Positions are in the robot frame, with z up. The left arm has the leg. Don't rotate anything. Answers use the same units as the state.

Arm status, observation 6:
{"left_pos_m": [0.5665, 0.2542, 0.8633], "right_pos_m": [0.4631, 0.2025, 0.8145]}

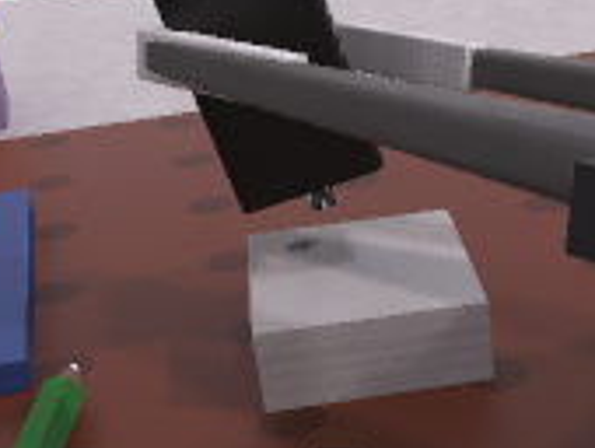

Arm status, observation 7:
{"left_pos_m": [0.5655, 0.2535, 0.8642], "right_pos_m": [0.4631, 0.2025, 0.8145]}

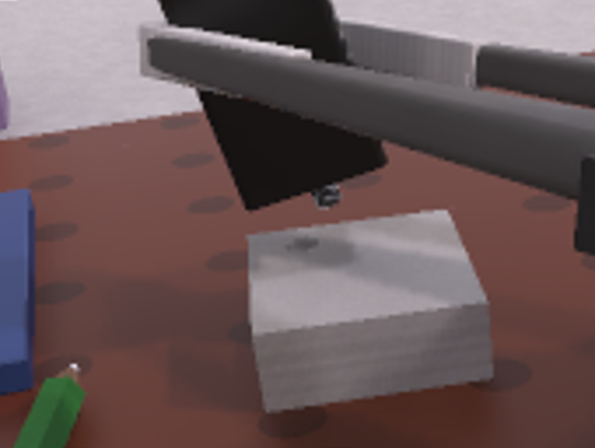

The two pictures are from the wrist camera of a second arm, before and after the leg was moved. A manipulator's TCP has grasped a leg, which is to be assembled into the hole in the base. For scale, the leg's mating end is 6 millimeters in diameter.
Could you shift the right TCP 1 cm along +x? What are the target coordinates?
[0.4731, 0.2025, 0.8145]
